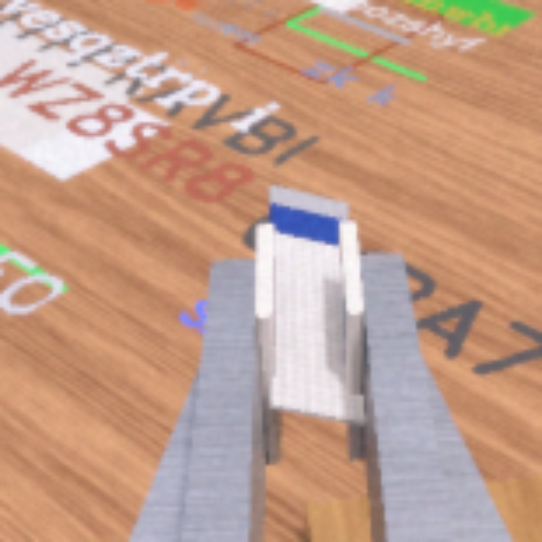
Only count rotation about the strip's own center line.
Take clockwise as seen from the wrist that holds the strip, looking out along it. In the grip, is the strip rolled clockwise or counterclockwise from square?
Clockwise
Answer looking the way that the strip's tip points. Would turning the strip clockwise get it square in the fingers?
No
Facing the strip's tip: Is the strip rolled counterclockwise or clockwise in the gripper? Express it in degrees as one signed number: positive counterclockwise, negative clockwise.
18
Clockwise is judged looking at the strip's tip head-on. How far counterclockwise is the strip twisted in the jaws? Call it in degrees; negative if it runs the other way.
18
